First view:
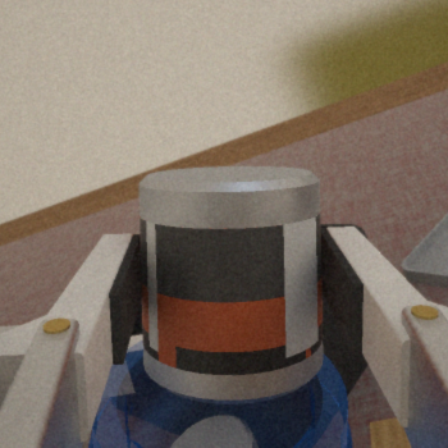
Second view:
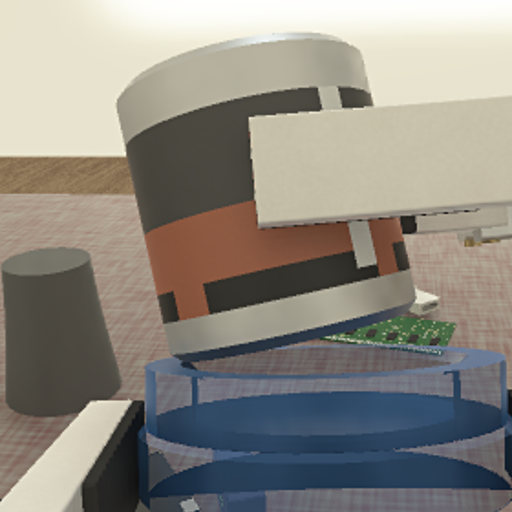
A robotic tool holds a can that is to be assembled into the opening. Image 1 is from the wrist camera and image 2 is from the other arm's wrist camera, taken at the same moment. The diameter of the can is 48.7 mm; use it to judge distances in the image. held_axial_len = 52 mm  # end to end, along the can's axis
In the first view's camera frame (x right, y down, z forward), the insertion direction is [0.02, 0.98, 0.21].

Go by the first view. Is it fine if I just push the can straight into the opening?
No. Swing the can's tail end 11° toward the viewer, pivoting on its leading end. Move the can 3.8 mm to the left and 5.2 mm toward the viewer. Then slide it straight in.
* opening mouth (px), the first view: (219, 388)
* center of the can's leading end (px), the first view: (233, 361)
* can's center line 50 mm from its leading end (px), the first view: (229, 180)
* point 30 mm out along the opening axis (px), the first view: (217, 285)
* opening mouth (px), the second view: (324, 358)
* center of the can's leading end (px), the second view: (296, 334)
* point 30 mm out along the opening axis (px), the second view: (320, 200)
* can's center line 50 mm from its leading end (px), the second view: (240, 85)
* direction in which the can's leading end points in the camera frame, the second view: [0.22, 0.98, -0.02]
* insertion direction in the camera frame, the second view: [0.03, 1.00, -0.03]
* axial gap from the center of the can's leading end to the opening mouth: 4.4 mm
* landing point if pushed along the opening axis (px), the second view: (296, 357)
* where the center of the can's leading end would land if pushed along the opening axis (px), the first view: (233, 375)
